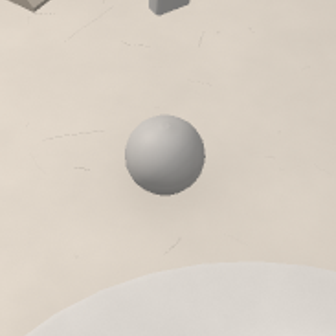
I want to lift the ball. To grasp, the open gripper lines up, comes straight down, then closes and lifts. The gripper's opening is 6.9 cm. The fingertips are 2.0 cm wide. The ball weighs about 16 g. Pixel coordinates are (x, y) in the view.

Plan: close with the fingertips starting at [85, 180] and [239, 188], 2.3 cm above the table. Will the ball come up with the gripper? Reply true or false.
false
